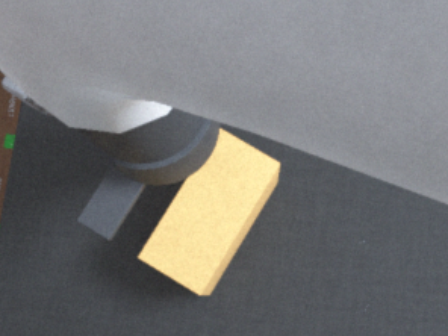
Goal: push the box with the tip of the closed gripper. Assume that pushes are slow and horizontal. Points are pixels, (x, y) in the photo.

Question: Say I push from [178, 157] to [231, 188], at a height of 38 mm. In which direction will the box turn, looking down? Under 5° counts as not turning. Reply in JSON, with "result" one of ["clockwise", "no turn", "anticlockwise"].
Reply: {"result": "clockwise"}
